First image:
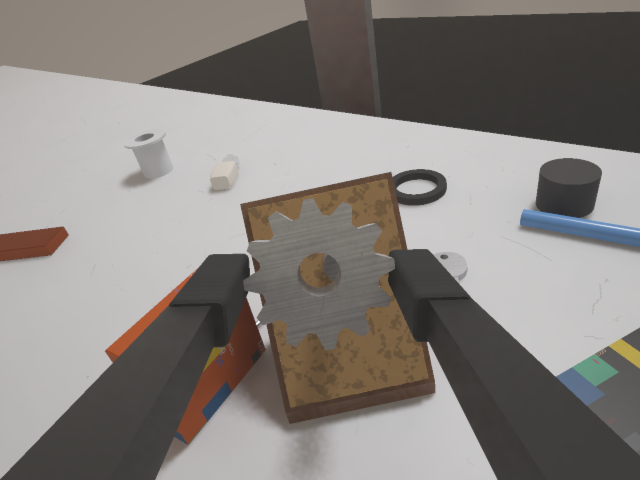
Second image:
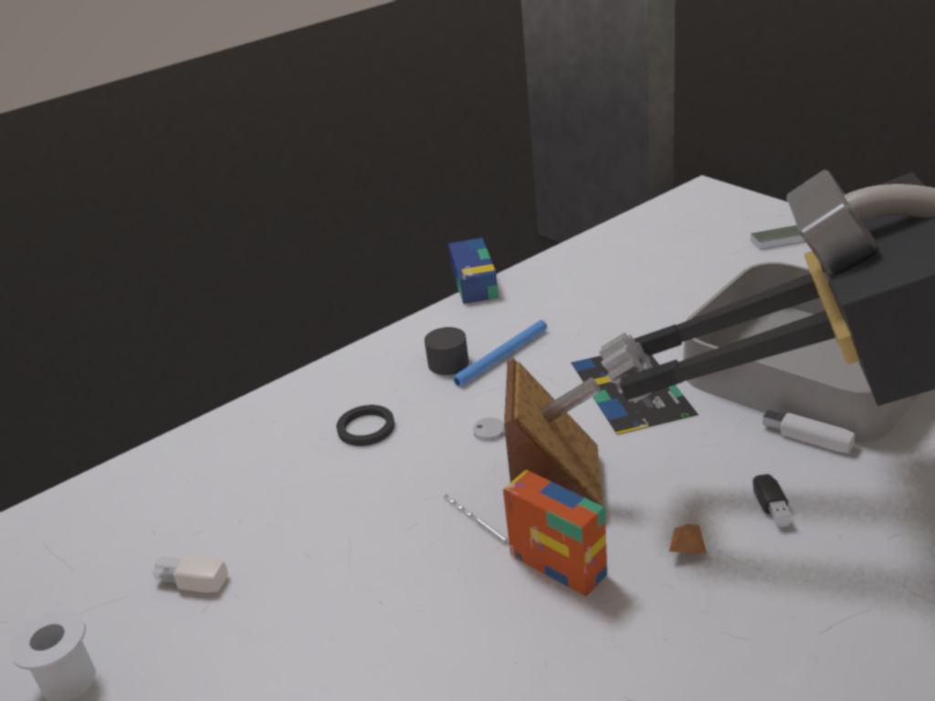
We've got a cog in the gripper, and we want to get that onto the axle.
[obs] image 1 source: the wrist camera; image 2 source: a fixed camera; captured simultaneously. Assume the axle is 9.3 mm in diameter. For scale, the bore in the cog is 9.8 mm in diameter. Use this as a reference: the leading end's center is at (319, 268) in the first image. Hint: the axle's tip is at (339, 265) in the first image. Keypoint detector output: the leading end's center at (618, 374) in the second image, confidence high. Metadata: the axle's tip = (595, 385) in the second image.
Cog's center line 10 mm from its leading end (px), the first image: (319, 272)
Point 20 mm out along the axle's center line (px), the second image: (626, 366)
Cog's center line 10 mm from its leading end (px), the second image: (634, 364)
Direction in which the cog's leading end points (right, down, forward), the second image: [-0.76, 0.51, 0.39]
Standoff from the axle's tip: 15.6 mm
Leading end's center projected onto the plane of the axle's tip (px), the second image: (593, 389)
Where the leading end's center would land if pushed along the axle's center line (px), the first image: (319, 263)
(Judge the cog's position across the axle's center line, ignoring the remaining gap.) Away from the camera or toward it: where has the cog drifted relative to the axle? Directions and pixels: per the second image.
Toward it
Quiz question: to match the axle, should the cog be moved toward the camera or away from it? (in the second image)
Away from it
